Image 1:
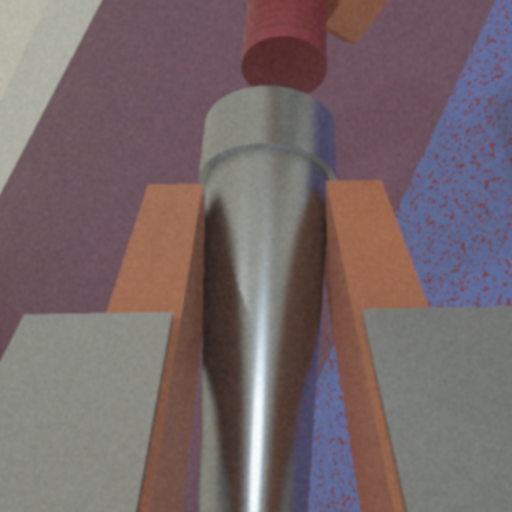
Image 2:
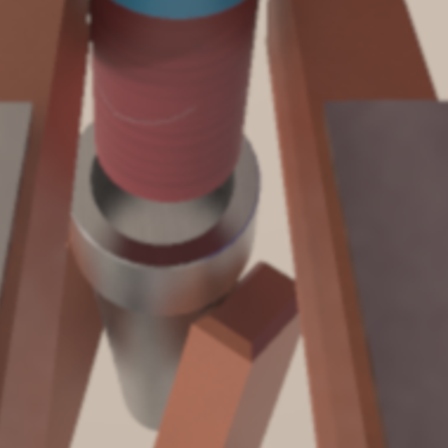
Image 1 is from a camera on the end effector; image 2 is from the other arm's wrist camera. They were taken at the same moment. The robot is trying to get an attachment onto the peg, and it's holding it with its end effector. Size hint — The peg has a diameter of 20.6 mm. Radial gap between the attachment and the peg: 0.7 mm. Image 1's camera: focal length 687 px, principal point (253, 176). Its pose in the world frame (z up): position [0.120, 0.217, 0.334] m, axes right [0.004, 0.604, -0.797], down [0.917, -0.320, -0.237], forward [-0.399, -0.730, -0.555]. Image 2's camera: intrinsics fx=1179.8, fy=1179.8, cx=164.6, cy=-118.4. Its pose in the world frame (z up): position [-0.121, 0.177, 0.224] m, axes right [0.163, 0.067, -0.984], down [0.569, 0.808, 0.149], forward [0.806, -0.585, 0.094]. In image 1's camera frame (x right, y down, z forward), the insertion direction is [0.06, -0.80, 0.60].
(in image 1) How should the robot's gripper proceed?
Shift the attachment 2.5 mm right and 2.8 mm toward the camera. Then guide it straight on.
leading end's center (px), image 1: (270, 130)
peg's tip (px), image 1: (283, 68)
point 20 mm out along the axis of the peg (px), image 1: (280, 132)
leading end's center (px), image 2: (162, 176)
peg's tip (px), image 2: (168, 135)
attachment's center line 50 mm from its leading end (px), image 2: (163, 316)
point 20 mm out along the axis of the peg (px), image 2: (165, 208)
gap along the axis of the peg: 17.1 mm
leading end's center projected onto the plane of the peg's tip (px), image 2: (164, 113)
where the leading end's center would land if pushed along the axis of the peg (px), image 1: (273, 76)
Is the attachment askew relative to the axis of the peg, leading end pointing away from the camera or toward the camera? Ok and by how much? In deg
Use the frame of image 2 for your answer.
toward, 1 deg
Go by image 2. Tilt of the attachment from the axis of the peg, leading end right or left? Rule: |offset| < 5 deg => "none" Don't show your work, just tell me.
none
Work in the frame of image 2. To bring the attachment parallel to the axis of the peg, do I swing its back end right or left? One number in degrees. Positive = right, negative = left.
-1
